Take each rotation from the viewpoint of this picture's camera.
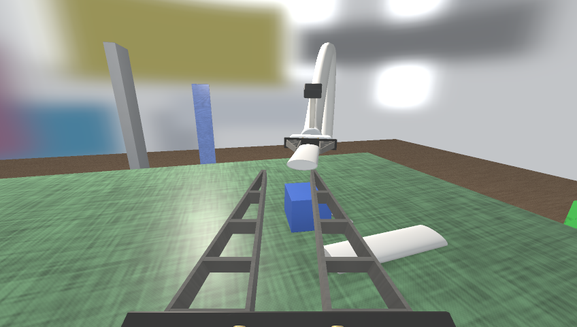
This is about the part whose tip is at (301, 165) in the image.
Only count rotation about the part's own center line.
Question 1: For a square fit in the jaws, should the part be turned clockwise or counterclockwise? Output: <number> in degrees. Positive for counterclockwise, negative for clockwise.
0

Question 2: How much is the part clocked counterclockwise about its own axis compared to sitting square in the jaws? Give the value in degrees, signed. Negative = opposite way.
0
